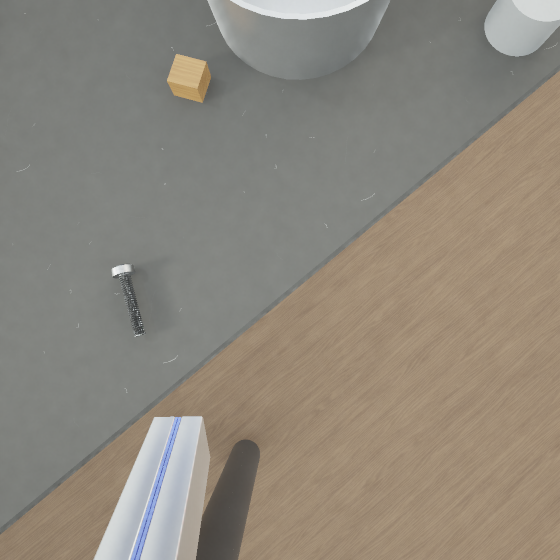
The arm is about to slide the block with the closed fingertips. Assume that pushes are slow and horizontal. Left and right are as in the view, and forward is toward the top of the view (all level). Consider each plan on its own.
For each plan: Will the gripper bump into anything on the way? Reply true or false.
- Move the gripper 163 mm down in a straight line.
true
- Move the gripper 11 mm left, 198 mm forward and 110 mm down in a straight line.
false
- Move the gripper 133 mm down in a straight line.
false
